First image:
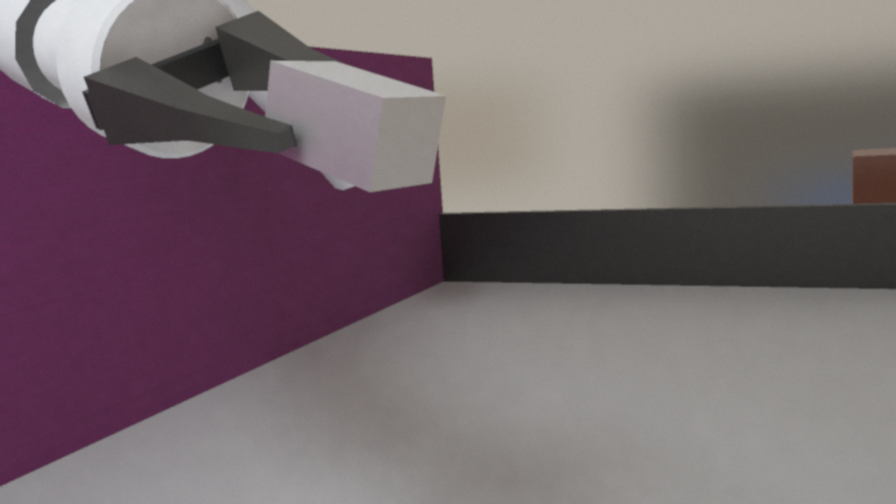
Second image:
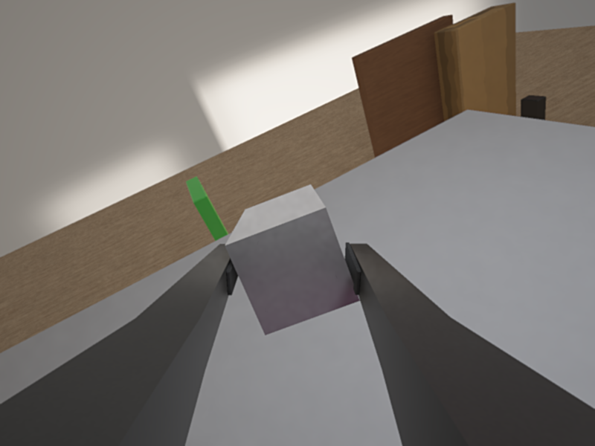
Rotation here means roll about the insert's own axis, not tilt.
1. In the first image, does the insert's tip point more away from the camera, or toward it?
Toward

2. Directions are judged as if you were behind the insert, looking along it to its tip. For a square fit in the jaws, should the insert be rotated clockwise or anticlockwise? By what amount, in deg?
20.8° clockwise
